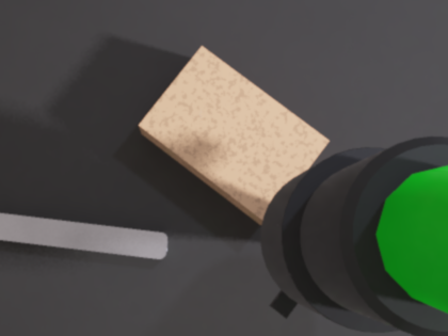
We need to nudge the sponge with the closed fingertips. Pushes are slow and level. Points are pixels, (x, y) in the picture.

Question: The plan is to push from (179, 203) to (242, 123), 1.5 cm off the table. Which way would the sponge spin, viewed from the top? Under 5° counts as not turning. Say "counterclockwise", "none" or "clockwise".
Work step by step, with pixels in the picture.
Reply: In the picture, it goes mostly up.
The center of mass is at (231, 137).
The push's line passes through the center of mass.
Pushing up, through the center of mass, slides it with almost no turn.
Answer: none
